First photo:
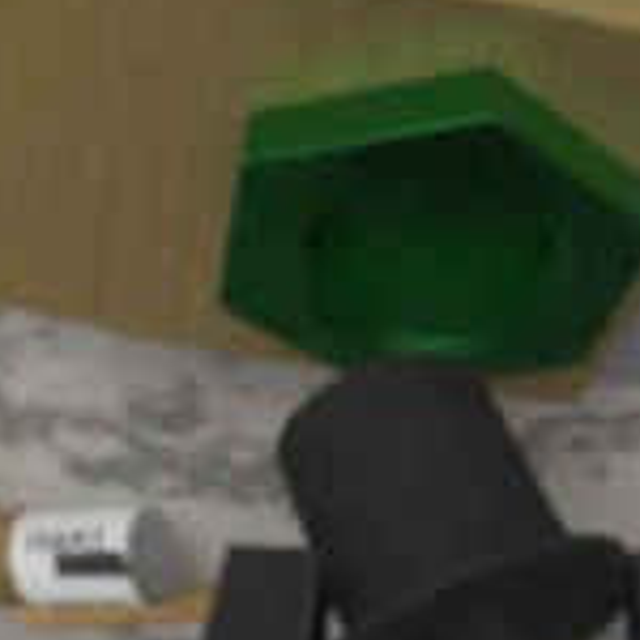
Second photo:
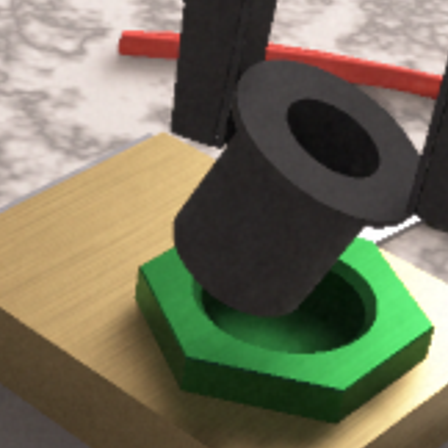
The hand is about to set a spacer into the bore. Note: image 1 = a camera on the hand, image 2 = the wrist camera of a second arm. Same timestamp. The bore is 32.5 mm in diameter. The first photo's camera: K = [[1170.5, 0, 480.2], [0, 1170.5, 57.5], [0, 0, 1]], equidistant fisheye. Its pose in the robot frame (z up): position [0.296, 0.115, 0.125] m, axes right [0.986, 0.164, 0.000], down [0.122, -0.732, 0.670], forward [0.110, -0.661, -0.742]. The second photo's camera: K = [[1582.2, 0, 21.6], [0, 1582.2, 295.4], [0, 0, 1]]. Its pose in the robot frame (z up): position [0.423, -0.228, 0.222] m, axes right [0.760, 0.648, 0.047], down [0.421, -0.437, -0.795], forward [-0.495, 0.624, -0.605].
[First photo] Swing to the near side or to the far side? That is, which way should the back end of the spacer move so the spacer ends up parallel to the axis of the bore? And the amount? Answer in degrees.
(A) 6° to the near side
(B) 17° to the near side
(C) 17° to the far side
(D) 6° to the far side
D
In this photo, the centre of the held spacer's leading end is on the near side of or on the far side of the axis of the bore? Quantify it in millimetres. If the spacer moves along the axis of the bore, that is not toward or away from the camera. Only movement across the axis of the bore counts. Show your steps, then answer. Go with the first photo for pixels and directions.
The first photo: leading end at (382, 427), bore at (429, 277)
The second photo: leading end at (239, 257), bore at (284, 294)
Let g be the gap along the axis, d the offset away from the first photo's camera, and s the offset to the right in the first photo
s ≈ -4.9 mm
In the first photo it looks 19.2 mm out along the axis: 0.8 g + 0.6 d + 0.01 s = 19.2
In the second photo it looks 5.4 mm out along the axis: 0.81 g - 0.55 d - 0.22 s = 5.4
Solving: g = 14.2 mm, d = 13.1 mm
So: 13.1 mm to the far side
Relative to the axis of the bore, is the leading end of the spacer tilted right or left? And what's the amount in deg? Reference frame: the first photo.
23° left
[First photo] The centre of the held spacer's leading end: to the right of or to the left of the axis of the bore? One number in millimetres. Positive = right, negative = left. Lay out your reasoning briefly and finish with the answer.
Leading end at (382, 427), bore at (429, 277)
Gap along the axis ≈ 14.2 mm
Pushed straight in, it lands at (387, 334)
Its miss has a component of 38.5 px left
Scale that way ≈ 7.8 px/mm
Offset = 38.5 / 7.8 = 4.9 mm
So: -4.9
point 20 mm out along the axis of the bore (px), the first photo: (424, 416)
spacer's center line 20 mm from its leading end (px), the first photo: (442, 556)
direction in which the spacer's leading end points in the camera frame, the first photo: [-0.40, -0.57, 0.72]
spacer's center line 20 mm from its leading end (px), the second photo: (295, 185)
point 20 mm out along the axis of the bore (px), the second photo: (300, 210)
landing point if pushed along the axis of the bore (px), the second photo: (229, 317)
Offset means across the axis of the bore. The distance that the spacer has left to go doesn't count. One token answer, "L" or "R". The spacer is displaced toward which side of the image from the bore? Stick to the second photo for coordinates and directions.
L
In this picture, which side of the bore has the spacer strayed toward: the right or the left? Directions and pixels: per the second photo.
It has strayed toward the left.
